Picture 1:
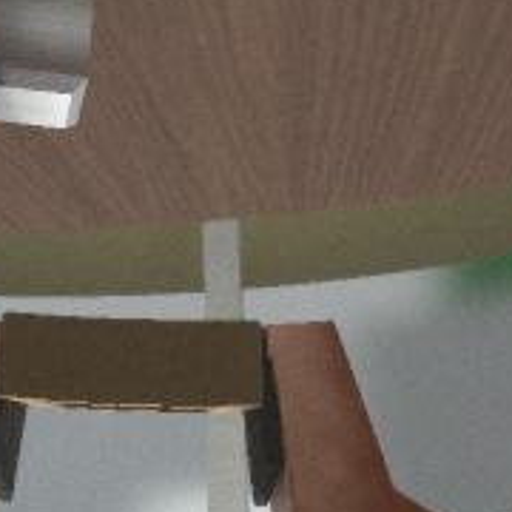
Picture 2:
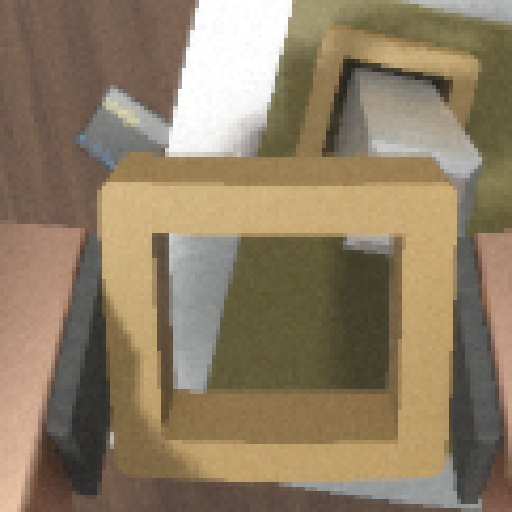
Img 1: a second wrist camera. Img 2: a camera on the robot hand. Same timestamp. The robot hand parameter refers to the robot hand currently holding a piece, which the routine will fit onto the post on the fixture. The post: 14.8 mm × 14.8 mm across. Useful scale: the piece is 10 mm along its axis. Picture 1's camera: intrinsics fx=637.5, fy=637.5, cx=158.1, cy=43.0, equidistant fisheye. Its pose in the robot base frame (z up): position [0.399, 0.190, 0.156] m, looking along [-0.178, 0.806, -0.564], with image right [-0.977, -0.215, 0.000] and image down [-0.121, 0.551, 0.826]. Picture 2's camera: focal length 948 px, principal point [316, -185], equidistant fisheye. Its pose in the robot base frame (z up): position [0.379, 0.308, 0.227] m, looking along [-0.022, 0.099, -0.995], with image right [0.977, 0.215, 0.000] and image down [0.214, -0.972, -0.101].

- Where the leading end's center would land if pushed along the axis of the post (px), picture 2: [289, 198]

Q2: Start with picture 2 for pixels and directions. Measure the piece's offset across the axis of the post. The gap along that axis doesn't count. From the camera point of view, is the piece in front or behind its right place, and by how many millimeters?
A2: In front, 4 mm

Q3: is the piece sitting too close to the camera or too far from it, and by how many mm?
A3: too close to the camera, 4 mm

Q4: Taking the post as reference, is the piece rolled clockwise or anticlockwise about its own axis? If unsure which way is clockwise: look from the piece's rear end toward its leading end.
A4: Anticlockwise
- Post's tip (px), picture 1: [31, 108]
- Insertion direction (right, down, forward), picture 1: [0.00, -0.83, 0.56]
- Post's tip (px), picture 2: [415, 209]
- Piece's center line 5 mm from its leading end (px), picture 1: [133, 374]
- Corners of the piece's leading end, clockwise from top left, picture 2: [119, 151], [440, 152], [431, 424], [133, 423]
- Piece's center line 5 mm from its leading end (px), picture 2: [279, 322]
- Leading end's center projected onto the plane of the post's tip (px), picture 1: [138, 114]
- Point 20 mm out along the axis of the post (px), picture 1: [18, 238]
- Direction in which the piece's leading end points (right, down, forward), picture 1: [0.02, -0.82, 0.57]
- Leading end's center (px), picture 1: [134, 336]

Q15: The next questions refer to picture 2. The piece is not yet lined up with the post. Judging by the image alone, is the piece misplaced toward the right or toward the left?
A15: Toward the left
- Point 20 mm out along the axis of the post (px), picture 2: [435, 266]
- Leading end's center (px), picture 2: [280, 300]
